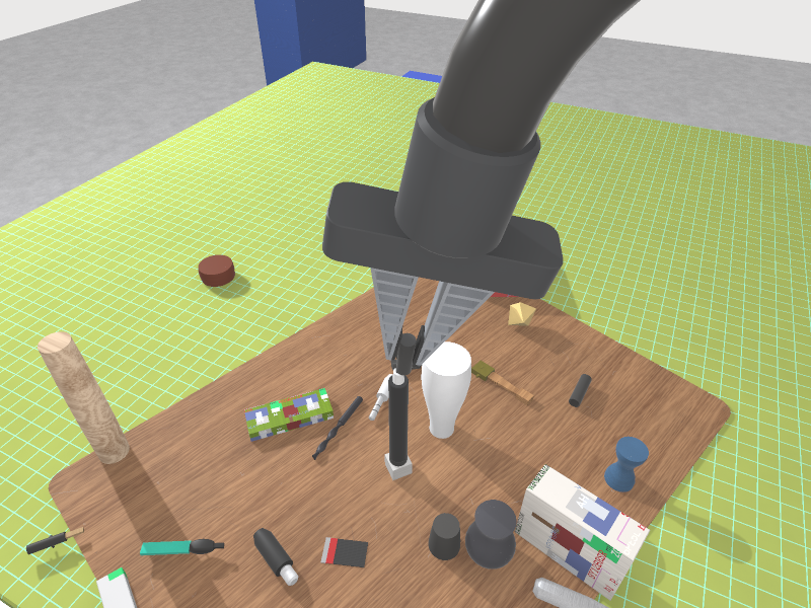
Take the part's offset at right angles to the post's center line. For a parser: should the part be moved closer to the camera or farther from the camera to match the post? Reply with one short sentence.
It should be moved farther from the camera.
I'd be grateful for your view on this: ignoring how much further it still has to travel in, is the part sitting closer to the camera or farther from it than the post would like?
closer
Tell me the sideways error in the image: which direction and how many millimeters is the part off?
Right, 4.0 mm
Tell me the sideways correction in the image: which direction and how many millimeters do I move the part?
Left, 4.0 mm
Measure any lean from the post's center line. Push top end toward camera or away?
away
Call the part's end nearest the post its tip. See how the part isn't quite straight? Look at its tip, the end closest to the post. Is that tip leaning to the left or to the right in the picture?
Left
